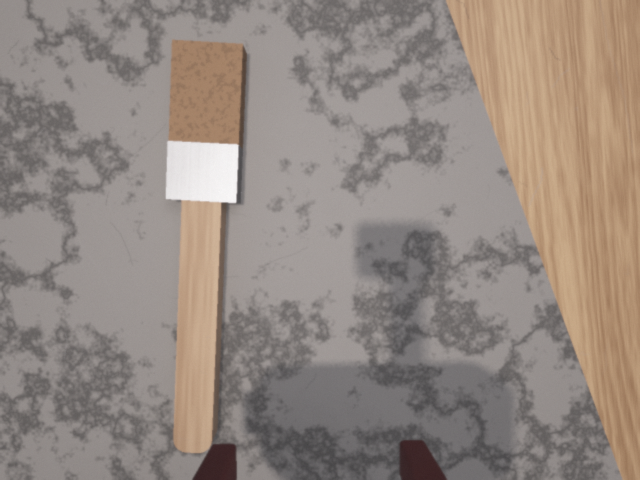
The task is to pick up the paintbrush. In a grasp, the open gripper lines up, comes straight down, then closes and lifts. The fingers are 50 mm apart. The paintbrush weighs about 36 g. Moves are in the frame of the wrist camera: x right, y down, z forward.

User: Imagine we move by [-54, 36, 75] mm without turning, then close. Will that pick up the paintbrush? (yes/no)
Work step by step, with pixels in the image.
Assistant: Open fingertips: [153, 456] and [258, 454]
Their height above the table: 8 mm
Way in: clear.
The fingers overlap it by 4 mm from their tips.
They only catch its edge, so the first finger pushes it aside.
Answer: no

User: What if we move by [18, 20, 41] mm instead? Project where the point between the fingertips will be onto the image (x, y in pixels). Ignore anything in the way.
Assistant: [364, 458]
